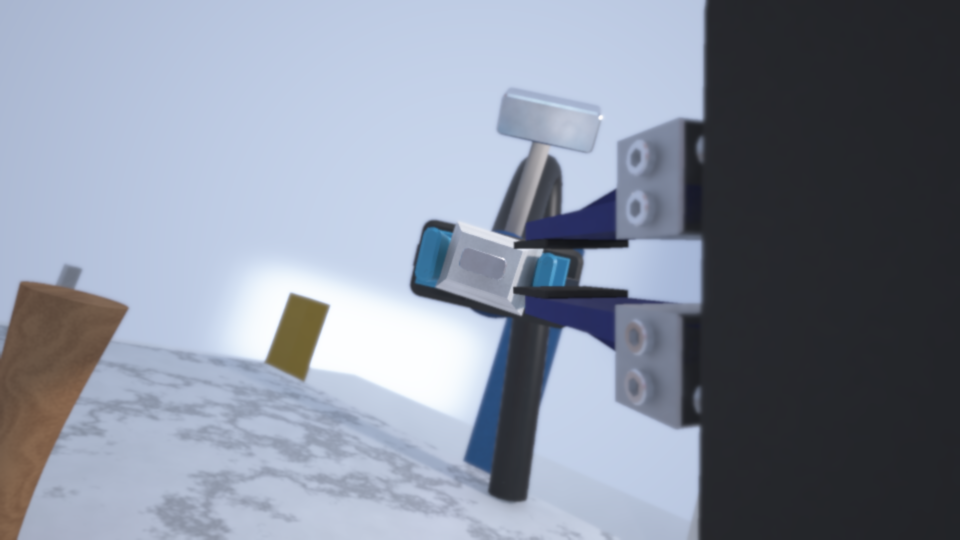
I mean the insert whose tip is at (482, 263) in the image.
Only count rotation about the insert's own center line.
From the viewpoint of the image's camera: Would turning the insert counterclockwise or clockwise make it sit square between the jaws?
Counterclockwise
